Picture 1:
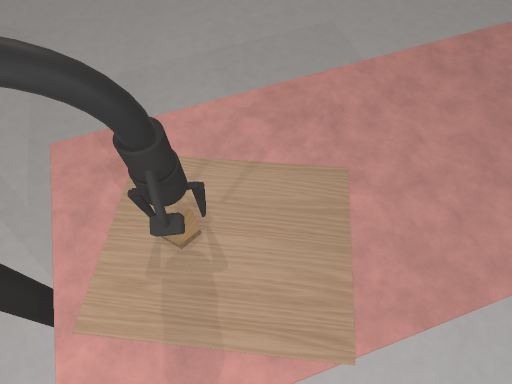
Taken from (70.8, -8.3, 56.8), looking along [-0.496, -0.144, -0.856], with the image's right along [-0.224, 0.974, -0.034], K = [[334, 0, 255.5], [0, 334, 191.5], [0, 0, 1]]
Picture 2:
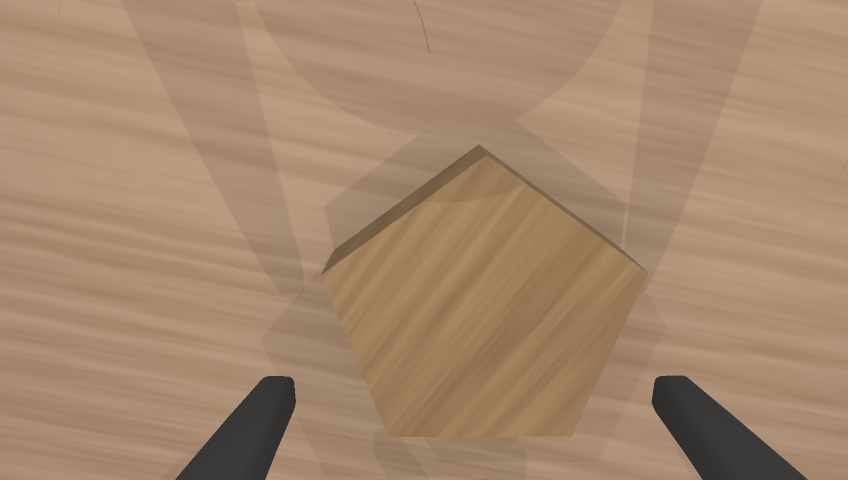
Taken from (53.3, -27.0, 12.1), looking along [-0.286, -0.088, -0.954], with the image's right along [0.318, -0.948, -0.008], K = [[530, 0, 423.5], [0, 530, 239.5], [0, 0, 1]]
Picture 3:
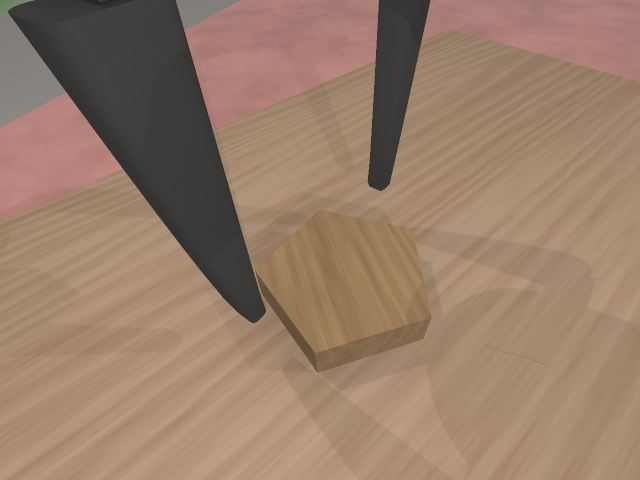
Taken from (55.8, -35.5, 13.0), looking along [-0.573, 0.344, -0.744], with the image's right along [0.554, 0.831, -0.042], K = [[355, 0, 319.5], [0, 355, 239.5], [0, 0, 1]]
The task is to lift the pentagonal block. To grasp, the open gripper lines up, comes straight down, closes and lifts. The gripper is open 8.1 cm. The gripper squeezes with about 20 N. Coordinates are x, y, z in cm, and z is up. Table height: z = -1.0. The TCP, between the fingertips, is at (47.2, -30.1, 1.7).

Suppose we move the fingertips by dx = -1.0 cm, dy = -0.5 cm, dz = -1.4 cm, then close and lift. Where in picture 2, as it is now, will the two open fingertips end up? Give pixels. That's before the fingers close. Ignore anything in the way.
(318, 400) and (632, 399)

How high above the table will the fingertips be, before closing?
1.3 cm

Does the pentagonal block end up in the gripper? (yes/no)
yes

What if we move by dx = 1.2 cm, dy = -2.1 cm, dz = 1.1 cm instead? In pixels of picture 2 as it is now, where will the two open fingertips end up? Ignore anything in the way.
(396, 401) and (795, 401)

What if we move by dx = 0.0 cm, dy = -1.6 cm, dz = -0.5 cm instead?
(365, 397) and (705, 397)

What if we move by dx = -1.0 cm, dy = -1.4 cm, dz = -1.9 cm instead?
(352, 398) and (654, 398)

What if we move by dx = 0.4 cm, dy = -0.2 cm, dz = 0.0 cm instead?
(307, 379) and (668, 379)

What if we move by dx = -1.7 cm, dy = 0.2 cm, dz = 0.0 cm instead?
(269, 447) and (614, 447)

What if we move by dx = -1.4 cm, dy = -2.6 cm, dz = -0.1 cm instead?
(387, 469) and (725, 469)
